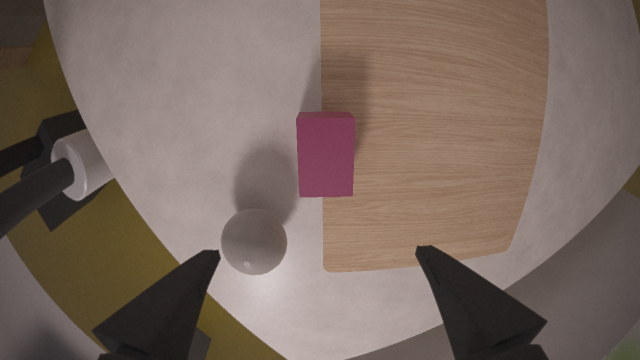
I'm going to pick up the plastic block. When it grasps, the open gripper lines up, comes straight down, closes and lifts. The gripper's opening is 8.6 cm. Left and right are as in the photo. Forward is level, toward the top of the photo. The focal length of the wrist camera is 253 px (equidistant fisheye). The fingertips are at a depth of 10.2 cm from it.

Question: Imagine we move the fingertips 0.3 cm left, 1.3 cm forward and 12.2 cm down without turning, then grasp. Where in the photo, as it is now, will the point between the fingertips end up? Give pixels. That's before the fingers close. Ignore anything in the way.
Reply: [312, 148]

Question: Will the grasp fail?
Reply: No

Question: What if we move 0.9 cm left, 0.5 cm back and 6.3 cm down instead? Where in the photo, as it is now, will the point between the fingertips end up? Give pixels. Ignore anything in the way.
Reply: [303, 199]

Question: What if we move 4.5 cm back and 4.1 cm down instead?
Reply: [317, 268]

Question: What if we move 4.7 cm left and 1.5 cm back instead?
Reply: [219, 276]

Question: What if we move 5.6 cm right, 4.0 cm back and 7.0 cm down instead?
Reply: [390, 235]
